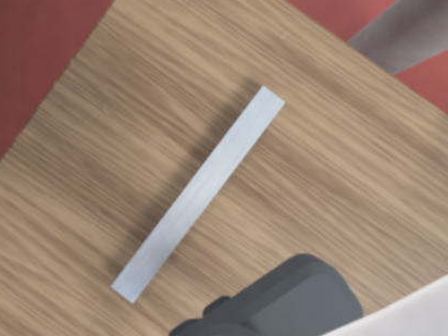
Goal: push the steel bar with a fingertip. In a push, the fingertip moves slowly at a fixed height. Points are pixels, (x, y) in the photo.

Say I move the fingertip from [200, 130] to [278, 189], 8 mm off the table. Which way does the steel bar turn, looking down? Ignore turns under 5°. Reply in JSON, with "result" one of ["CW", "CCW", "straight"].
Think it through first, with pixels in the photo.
In the photo, it goes mostly right.
The center of mass is at [197, 193].
The push's line passes above the center of mass.
Pushing right, above the center of mass, turns it clockwise.
Answer: {"result": "CW"}
